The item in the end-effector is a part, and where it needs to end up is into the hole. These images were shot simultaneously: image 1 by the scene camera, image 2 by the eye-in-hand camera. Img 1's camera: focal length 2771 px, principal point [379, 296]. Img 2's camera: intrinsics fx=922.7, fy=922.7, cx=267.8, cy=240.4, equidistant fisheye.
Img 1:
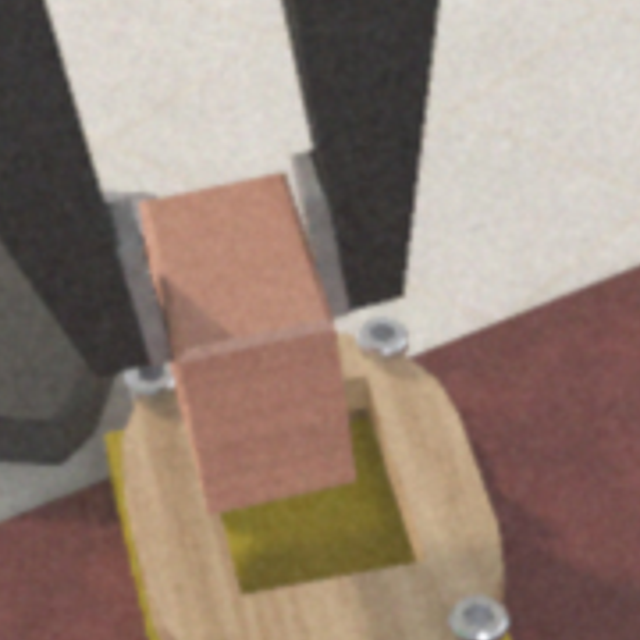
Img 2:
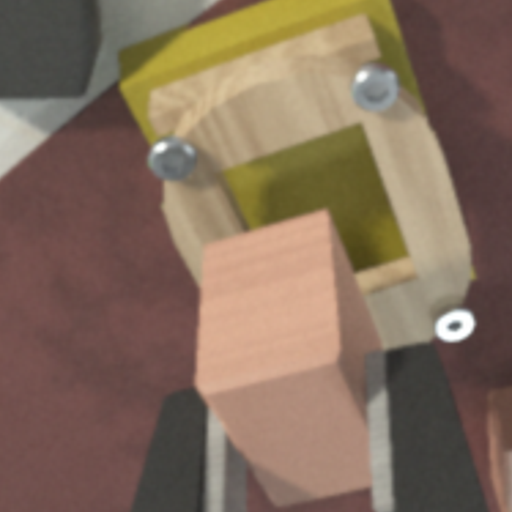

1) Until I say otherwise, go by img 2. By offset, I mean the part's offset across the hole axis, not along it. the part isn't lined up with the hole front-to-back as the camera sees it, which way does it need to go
forward, toward the camera
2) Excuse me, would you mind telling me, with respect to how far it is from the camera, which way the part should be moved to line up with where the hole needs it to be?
Nearer the camera
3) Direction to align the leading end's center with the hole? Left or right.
Right
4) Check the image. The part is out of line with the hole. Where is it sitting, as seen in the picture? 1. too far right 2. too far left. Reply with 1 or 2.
2
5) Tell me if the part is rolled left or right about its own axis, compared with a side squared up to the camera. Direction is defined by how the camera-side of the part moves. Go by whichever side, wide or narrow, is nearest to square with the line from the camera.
Left
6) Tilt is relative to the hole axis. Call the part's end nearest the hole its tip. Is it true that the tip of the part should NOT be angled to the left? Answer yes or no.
no
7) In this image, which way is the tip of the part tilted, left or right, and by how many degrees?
Right, 4 degrees
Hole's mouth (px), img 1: [306, 481]
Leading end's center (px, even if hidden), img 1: [260, 421]
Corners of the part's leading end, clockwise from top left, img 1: [176, 363], [302, 335], [347, 482], [215, 512]
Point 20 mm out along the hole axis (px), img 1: [299, 349]
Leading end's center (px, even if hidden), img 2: [297, 291]
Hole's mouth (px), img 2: [322, 228]
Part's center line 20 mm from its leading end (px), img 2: [303, 414]
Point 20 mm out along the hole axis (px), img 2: [341, 332]
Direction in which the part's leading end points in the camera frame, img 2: [-0.01, -0.64, 0.76]
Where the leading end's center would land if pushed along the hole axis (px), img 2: [290, 239]
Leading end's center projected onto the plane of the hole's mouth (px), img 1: [264, 489]
